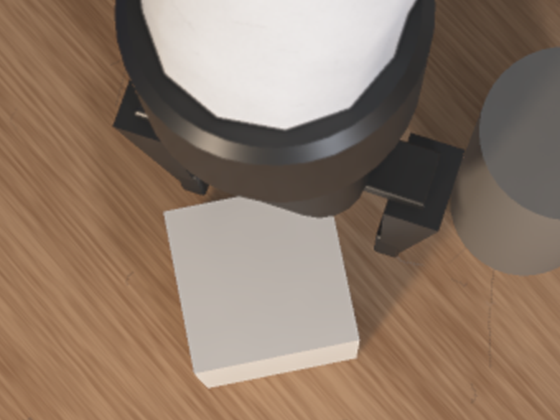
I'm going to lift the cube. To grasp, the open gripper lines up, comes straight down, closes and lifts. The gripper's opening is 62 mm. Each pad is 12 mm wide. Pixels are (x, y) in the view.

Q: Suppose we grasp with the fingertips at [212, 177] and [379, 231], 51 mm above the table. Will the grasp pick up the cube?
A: No
